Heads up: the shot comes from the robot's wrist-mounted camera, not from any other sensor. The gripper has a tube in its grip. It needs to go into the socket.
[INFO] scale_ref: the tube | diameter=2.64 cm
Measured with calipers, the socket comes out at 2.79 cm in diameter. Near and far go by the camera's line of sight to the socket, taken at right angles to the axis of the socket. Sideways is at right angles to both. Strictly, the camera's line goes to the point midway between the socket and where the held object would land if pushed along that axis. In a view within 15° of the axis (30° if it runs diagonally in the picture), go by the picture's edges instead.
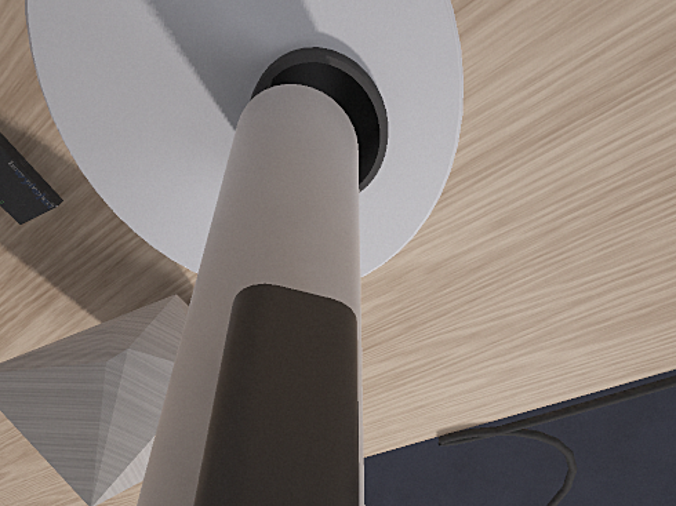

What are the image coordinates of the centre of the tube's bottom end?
(297, 152)
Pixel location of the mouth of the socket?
(317, 137)
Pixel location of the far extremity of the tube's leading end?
(282, 202)
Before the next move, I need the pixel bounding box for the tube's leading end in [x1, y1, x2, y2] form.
[236, 84, 357, 206]
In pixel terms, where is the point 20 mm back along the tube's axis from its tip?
(291, 209)
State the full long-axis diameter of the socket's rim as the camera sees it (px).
138
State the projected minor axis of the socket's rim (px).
122
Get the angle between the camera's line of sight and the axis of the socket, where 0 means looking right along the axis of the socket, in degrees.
22.1
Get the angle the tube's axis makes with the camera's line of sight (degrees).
29.5
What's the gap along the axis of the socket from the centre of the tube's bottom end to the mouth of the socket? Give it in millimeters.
5.3 mm
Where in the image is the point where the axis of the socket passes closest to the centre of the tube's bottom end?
(314, 147)
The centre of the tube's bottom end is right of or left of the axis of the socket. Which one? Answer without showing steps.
Left
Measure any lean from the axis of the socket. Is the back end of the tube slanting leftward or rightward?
It slants rightward.
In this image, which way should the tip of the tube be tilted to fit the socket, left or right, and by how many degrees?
Right, 5.9 degrees
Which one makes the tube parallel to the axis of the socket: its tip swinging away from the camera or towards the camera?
Away
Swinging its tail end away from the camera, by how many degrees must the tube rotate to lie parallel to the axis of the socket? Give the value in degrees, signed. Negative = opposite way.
-4.8
